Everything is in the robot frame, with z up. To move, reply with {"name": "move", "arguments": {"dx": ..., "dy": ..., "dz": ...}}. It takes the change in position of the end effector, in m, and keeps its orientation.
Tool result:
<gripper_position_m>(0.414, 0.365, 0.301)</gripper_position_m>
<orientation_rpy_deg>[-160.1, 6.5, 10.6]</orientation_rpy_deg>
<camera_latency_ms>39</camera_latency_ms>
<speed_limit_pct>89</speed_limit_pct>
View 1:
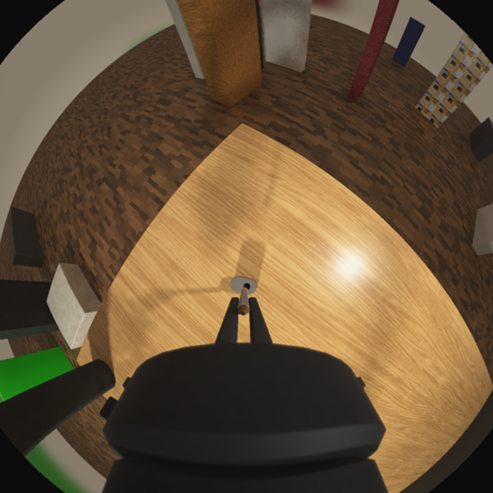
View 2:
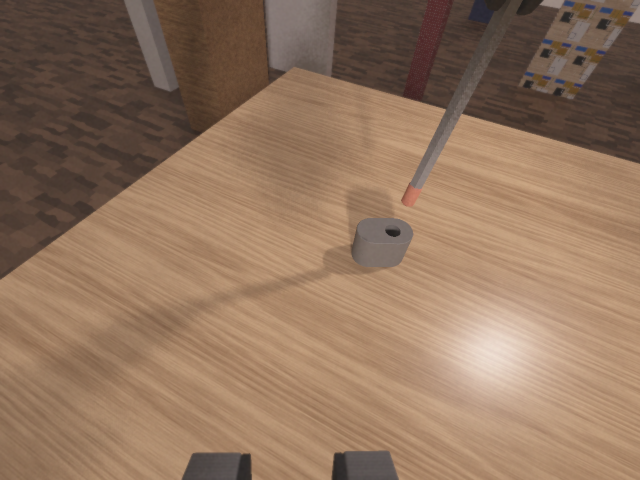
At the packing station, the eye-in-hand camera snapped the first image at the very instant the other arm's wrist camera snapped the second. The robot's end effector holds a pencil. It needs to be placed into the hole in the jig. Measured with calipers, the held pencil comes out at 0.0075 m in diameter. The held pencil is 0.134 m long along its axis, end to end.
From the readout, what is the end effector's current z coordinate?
0.301 m
